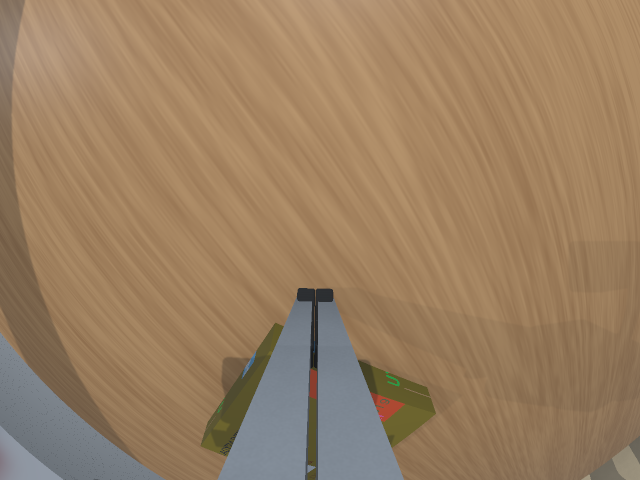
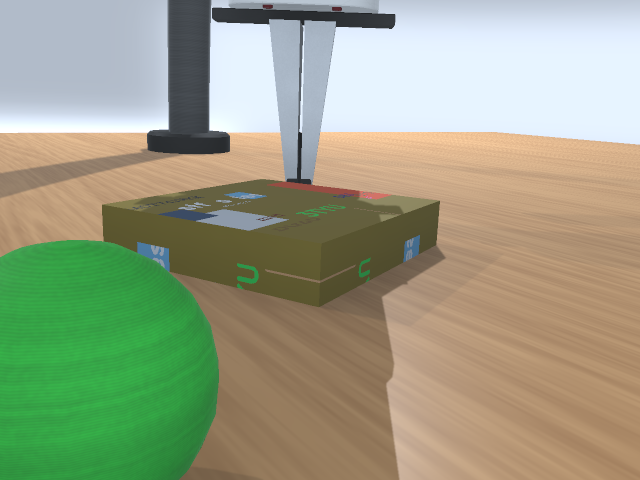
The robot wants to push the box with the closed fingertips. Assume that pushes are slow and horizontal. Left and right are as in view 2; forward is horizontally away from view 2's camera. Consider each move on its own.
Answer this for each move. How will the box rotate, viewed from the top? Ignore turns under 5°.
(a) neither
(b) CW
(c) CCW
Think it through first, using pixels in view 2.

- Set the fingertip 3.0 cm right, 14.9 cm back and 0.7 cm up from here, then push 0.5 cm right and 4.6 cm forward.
Center of mass: [283, 226]
Path: [377, 251] to [380, 223]
Looking along the push, its line passes 4.0 cm right of the center of mass.
Pushing on the right turns it counterclockwise.
Answer: c

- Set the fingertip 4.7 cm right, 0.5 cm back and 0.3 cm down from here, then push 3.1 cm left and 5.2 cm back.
Center of mass: [283, 226]
Path: [382, 204] to [327, 221]
The line of the push goes through the center of mass.
That leaves almost no lever to turn it.
Answer: a

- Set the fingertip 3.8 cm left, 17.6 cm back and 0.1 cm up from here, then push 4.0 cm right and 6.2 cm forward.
Center of mass: [283, 226]
Path: [139, 289] to [292, 242]
Looking along the push, its line passes 1.7 cm right of the center of mass.
Pushing on the right turns it counterclockwise.
Answer: c

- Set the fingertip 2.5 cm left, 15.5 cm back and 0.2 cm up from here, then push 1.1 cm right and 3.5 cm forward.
Center of mass: [283, 226]
Path: [201, 265] to [248, 240]
Looking along the push, its line passes 0.2 cm left of the center of mass.
That leaves almost no lever to turn it.
Answer: a

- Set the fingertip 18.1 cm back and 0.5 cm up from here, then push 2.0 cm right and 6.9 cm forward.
Center of mass: [283, 226]
Path: [274, 286] to [339, 233]
Looking along the push, its line passes 2.8 cm right of the center of mass.
Pushing on the right turns it counterclockwise.
Answer: c

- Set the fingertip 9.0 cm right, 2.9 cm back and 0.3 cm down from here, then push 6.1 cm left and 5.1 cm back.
Center of mass: [283, 226]
Path: [470, 217] to [357, 235]
Looking along the push, its line passes 1.4 cm left of the center of mass.
Pushing on the left turns it clockwise.
Answer: b
